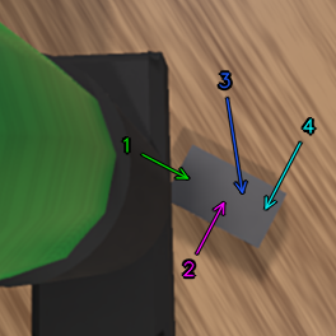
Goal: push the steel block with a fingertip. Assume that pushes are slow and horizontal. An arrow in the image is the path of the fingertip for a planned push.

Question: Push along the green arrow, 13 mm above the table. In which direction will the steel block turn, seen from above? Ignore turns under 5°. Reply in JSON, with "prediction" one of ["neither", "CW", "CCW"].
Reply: {"prediction": "neither"}

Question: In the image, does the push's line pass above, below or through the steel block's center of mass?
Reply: Through it

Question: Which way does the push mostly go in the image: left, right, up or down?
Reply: right

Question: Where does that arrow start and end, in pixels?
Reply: From (142, 154) to (187, 178)
